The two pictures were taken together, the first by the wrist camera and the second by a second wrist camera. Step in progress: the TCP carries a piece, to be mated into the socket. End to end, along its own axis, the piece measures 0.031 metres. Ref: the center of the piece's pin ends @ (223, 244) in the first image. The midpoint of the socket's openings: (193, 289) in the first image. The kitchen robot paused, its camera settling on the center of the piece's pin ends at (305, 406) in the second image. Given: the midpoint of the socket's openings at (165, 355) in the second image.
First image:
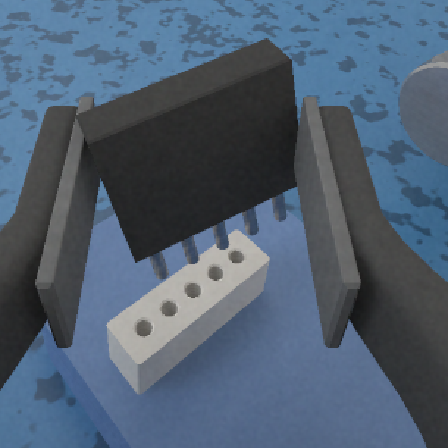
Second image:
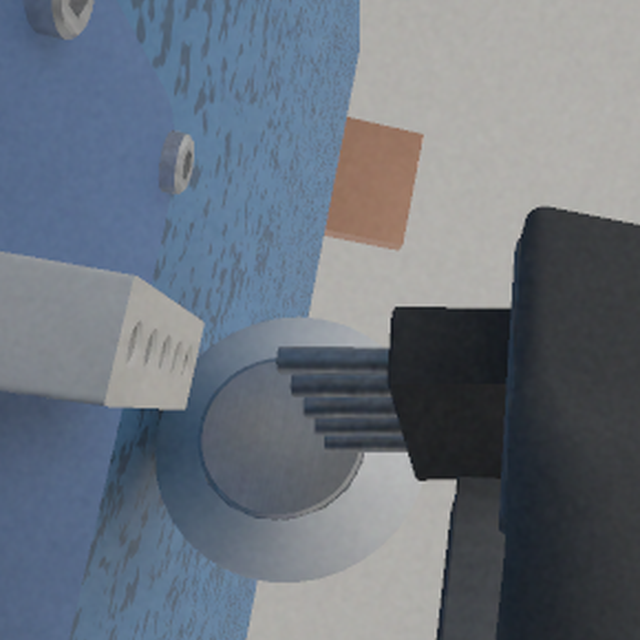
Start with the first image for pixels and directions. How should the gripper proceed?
Tilt the piece's tail end 13° right, pivoting on its leading end. Roll it 18° counterclockwise, as seen from its tail end. Shift the piece 0.40 cm left and 0.10 cm closer to the camera. Then slide it straight in.
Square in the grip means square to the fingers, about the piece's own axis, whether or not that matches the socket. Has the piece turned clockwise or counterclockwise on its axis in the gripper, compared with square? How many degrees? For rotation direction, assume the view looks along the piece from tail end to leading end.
counterclockwise, 24°
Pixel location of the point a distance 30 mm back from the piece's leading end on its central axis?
(185, 92)
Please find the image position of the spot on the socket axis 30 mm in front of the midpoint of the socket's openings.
(203, 158)
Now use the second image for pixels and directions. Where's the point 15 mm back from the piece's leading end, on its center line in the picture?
(481, 406)
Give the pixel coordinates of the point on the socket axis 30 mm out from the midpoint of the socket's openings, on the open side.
(529, 414)
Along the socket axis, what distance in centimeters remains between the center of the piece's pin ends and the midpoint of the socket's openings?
1.12 cm
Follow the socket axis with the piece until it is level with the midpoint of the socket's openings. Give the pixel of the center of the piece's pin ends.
(167, 384)
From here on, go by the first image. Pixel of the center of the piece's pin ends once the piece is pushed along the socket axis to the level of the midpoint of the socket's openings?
(217, 286)
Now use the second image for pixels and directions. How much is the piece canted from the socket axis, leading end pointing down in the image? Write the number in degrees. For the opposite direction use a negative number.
9
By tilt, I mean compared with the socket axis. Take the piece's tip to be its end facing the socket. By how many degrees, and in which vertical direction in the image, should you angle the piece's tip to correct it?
9° up
